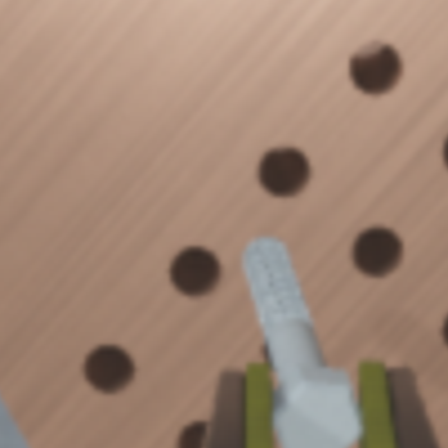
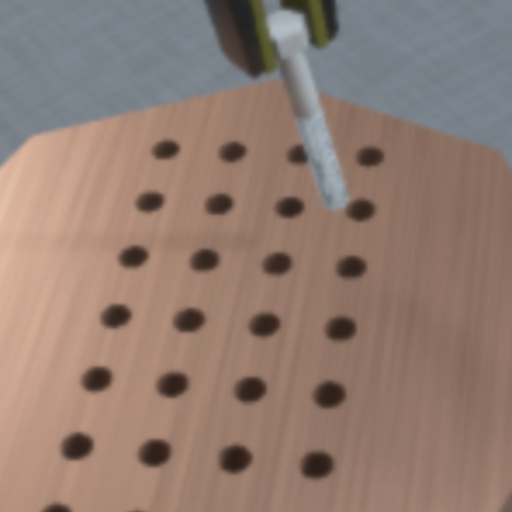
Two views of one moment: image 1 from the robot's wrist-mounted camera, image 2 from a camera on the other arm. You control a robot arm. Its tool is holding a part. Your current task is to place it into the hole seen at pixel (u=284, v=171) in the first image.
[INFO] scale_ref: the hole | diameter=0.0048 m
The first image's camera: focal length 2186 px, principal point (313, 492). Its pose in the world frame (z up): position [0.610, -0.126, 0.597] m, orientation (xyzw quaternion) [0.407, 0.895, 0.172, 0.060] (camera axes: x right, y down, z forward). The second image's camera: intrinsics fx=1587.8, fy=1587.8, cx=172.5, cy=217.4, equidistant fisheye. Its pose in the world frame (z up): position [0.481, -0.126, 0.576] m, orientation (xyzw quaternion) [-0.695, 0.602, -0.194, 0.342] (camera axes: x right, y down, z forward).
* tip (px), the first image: (265, 257)
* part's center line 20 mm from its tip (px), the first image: (296, 352)
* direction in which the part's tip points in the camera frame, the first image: [-0.14, -0.46, 0.88]
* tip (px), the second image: (336, 201)
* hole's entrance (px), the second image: (351, 267)
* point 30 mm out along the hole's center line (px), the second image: (336, 113)
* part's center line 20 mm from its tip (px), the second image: (303, 96)
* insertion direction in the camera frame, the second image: [0.14, 0.71, 0.69]
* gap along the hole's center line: 8.1 mm
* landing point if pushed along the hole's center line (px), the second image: (339, 240)
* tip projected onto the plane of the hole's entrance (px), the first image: (264, 234)
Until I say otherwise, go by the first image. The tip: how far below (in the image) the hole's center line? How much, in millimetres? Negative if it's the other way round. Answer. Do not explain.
+5.6
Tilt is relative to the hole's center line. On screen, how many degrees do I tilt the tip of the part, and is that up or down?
7°, down
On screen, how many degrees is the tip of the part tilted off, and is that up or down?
7°, up
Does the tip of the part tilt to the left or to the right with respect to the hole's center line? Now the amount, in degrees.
6 degrees left
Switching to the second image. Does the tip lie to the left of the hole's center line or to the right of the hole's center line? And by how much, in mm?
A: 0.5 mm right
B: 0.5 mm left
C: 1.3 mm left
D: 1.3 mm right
C
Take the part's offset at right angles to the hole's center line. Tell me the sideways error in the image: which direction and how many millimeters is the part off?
Left, 1.3 mm
